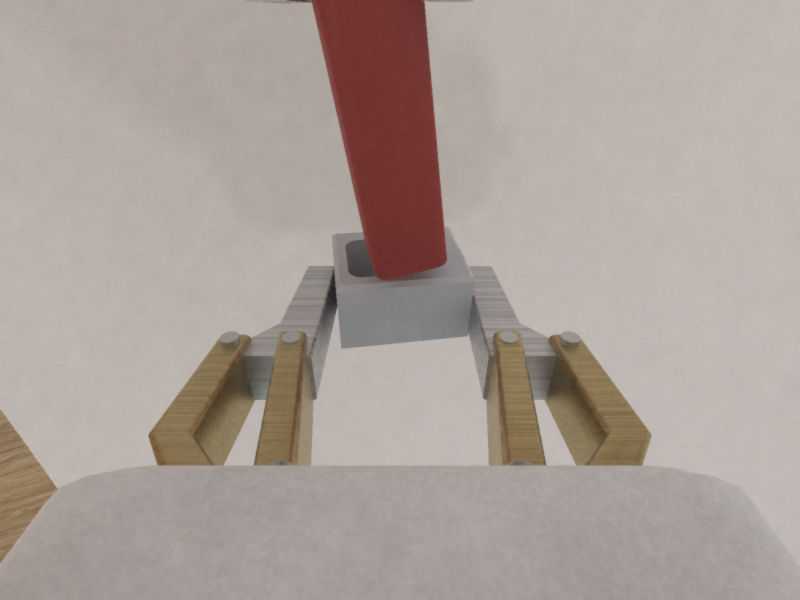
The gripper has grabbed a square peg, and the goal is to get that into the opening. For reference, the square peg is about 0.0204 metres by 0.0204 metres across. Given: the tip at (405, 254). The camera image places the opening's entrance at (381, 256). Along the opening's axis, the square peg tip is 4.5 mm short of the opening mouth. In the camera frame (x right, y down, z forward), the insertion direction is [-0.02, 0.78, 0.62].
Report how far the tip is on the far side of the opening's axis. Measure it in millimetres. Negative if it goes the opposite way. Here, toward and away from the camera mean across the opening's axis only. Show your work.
Tip at (405, 254), opening at (381, 256)
Gap along the axis ≈ 4.5 mm
Pushed straight in, it lands at (405, 266)
Its miss has a component of 10.6 px closer to the camera
Scale that way ≈ 1.84 px/mm
Offset = 10.6 / 1.84 = 5.8 mm
So: -5.8
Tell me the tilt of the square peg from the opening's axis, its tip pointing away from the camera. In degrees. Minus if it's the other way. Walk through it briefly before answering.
If it were straight, the square peg would be seen about 58° from end-on
It's seen about 57° from end-on
Its back end leans 58 - 57 = 1° closer to the camera, so its tip points farther from the camera
So: 1
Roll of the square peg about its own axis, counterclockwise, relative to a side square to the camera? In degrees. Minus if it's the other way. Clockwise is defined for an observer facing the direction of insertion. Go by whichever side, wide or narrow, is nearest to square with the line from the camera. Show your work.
Across its tip, its midline runs from (371, 262) to (439, 245)
Square to the camera, that would run from (370, 259) to (440, 248)
So it's rolled about 9° counterclockwise
So: 9
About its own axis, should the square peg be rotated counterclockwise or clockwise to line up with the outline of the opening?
Clockwise
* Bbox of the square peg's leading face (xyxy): [365, 228, 450, 282]
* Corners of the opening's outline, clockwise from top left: (344, 240), (408, 236), (421, 272), (349, 278)
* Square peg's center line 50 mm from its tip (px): (375, 62)
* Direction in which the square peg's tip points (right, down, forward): [0.14, 0.76, 0.63]
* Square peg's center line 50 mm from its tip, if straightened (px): (411, 58)
